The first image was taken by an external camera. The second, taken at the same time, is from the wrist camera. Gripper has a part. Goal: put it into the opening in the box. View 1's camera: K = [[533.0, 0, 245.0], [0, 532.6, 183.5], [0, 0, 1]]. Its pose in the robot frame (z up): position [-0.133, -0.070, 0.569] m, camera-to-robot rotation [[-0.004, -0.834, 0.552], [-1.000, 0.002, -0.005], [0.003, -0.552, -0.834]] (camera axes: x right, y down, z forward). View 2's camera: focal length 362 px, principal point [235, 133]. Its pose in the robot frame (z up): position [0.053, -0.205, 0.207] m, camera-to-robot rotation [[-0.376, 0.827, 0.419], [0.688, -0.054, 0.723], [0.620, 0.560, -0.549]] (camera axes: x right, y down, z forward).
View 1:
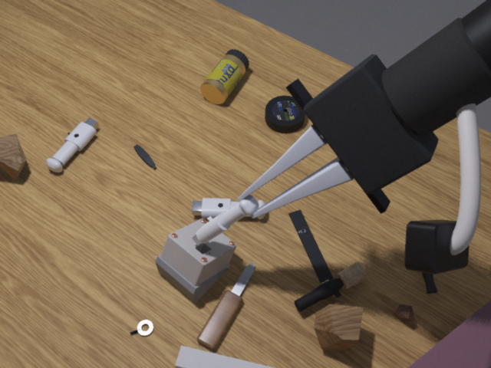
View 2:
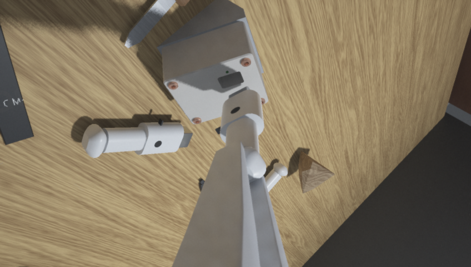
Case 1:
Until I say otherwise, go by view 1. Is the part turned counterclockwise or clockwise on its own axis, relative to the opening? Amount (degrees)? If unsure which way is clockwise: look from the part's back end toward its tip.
counterclockwise, 11 deg
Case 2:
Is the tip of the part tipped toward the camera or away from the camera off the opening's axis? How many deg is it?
away, 12 deg
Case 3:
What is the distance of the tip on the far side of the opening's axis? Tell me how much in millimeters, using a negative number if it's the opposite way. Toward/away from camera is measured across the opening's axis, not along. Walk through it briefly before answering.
View 1: tip at [198, 238], opening at [203, 248]
View 2: tip at [241, 96], opening at [230, 80]
Let g be the gap along the axis, d the offset away from view 1's camera, and s the offset to the right in view 1
s ≈ -9.4 mm
In view 1 it looks 7.9 mm out along the axis: 0.79 g + 0.61 d + 0.01 s = 7.9
In view 2 it looks 5.1 mm across the axis (right is positive): -0.81 d - 0.59 s = 5.1
Solving: g = 9.7 mm, d = 0.6 mm
Final answer: 0.6
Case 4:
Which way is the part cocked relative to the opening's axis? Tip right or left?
left
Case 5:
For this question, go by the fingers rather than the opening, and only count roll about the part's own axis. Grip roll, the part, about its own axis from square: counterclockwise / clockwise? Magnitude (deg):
0 deg
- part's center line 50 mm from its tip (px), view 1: [228, 218]
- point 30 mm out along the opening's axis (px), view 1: [211, 227]
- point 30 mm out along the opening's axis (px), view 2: [237, 115]
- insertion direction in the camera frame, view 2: [-0.15, -0.82, 0.55]
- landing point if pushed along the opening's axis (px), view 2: [239, 86]
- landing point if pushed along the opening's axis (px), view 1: [195, 245]
